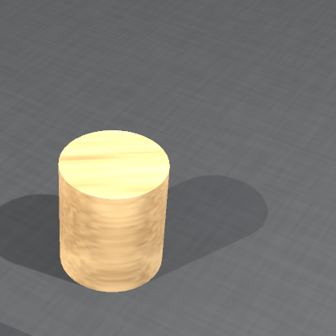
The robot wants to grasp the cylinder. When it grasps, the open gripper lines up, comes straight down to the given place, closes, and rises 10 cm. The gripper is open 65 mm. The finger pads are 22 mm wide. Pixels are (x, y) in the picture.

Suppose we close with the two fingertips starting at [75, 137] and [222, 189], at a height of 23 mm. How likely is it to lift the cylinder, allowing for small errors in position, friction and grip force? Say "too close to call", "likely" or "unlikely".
unlikely
